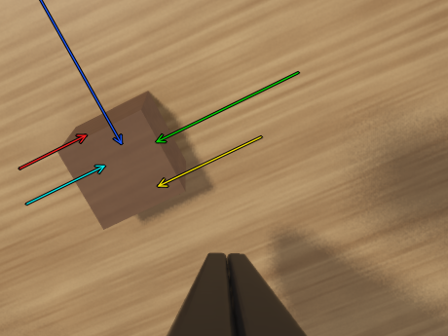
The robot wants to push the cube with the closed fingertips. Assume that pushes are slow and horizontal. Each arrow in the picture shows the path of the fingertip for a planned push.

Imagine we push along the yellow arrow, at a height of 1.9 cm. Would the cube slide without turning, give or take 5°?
No.
